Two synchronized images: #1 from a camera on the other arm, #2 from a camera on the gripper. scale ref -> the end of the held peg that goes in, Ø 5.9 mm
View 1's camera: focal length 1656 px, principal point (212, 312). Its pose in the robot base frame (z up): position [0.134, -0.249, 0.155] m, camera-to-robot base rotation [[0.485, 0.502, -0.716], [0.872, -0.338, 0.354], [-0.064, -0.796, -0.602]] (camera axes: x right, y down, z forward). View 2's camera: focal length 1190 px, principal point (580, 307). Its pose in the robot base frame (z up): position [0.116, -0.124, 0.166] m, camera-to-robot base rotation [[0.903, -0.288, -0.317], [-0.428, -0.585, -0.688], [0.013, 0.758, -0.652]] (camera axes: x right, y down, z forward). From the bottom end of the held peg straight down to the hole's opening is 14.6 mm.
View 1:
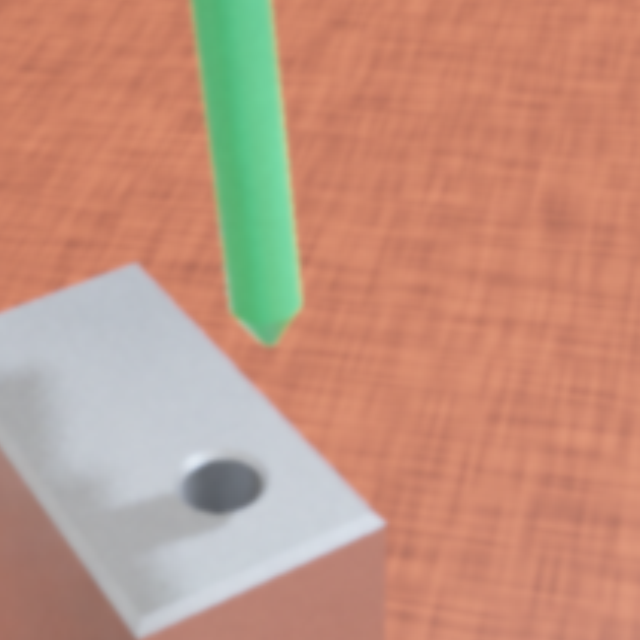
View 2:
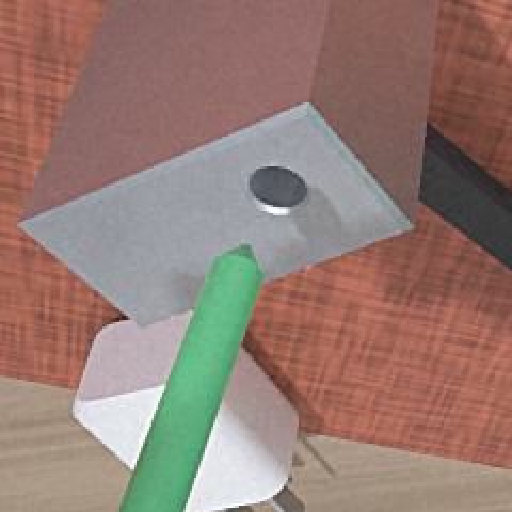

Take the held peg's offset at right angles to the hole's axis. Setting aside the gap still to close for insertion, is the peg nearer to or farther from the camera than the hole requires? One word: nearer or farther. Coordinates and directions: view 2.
nearer
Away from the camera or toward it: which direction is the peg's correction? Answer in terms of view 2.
Away from the camera.
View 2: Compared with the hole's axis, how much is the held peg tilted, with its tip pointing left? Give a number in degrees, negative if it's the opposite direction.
-5
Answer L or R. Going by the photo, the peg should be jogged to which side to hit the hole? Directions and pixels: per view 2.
R
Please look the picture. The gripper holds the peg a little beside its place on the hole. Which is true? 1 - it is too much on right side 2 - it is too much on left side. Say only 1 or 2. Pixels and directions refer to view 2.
2
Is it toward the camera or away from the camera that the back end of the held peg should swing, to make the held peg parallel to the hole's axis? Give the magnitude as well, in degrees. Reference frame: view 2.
5 degrees toward
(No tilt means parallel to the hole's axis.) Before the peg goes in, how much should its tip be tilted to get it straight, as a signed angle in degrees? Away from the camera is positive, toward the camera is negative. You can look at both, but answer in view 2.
+5°
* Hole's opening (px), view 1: (221, 480)
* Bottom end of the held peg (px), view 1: (269, 342)
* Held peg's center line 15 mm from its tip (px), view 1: (251, 179)
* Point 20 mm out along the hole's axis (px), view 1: (206, 297)
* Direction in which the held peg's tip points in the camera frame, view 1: [0.11, 0.85, 0.51]
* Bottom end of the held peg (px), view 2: (246, 247)
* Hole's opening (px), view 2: (277, 190)
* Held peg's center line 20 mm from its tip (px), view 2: (194, 391)
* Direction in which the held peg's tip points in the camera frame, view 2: [0.10, -0.78, 0.62]
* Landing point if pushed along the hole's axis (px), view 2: (266, 161)
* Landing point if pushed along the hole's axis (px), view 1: (277, 472)
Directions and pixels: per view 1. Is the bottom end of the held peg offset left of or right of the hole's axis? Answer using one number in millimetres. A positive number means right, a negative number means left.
4.9
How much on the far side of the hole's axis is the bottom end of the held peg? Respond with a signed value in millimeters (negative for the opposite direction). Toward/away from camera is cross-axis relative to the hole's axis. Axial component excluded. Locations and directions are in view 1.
0.6
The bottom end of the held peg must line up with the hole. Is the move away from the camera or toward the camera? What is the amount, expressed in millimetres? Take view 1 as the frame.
0.6 mm toward
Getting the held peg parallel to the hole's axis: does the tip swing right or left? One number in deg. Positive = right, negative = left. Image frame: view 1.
-3
